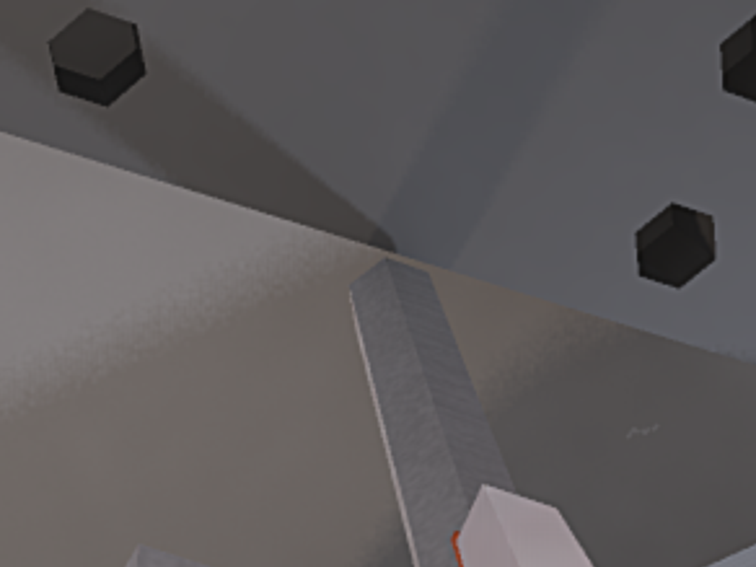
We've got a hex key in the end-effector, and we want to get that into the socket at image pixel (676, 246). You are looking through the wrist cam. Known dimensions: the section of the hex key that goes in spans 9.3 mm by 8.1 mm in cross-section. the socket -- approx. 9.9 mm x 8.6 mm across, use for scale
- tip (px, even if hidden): (390, 298)
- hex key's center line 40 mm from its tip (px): (450, 484)
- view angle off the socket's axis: 31°
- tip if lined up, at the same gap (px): (682, 251)
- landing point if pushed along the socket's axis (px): (387, 292)
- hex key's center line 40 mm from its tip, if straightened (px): (515, 487)
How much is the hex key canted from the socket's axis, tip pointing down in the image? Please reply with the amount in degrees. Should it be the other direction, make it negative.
1
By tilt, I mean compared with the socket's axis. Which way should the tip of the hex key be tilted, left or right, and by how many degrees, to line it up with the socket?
Left, 7 degrees
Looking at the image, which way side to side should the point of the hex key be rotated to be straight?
Left
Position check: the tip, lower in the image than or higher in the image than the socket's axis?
lower
